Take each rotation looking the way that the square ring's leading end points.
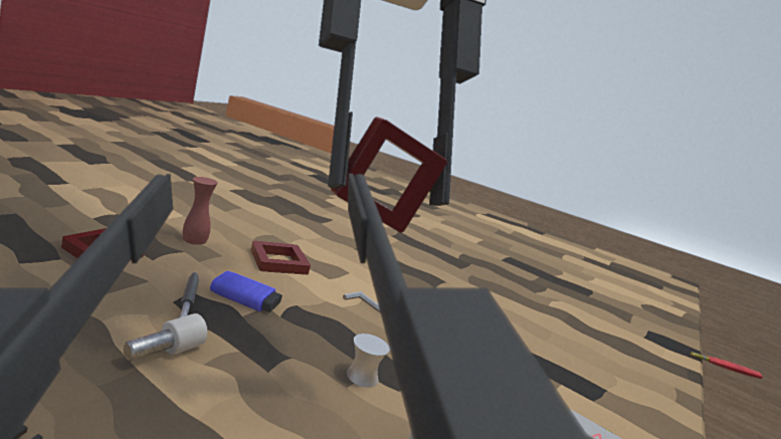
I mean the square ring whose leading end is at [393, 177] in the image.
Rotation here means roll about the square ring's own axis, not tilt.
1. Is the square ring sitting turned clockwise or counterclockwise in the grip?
counterclockwise
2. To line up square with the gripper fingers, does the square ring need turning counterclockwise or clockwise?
clockwise
